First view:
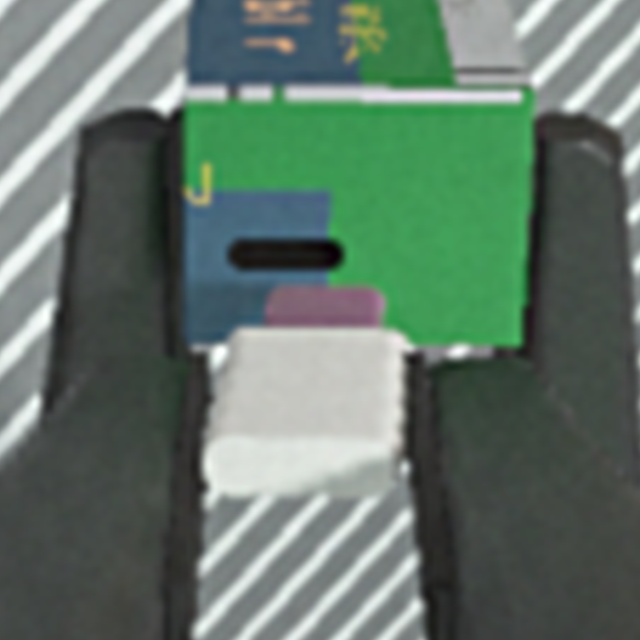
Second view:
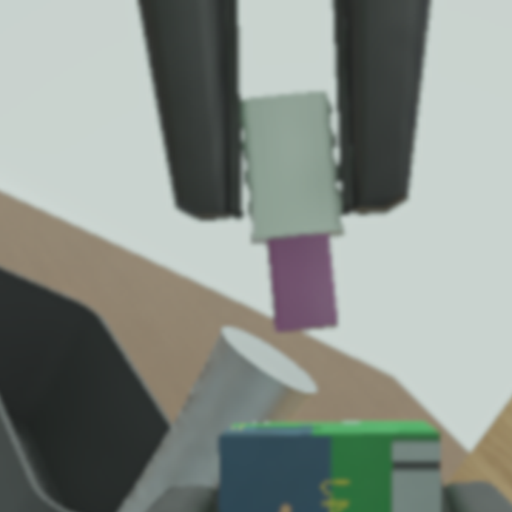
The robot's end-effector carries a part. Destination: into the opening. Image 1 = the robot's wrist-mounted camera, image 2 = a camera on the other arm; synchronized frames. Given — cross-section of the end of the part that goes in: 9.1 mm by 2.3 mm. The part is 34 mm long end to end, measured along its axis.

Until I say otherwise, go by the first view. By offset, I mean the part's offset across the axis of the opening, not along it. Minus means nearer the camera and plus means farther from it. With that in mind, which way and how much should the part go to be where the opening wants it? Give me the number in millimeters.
+2.5 mm
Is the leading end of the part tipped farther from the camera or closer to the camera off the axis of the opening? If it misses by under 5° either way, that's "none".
Farther
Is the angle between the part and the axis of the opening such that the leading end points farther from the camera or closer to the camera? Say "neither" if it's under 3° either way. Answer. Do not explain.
Farther
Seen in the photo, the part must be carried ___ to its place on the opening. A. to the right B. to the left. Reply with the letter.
B
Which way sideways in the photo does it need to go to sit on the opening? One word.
left
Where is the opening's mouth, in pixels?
(286, 254)
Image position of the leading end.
(327, 299)
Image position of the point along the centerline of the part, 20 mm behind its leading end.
(312, 389)
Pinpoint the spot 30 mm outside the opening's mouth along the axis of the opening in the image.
(292, 432)
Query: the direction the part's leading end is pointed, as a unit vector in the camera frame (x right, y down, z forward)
[0.06, -0.35, 0.93]
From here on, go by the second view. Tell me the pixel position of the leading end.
(307, 329)
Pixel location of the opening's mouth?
(286, 428)
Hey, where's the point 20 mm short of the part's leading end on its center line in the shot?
(293, 191)
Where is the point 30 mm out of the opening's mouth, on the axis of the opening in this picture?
(282, 211)
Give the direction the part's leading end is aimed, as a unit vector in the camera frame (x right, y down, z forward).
[0.10, 0.99, -0.02]
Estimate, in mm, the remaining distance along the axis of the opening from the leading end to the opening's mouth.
13.6 mm
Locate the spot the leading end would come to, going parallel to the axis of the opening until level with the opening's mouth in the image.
(308, 427)
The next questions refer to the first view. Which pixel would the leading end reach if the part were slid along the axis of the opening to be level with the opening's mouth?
(322, 226)
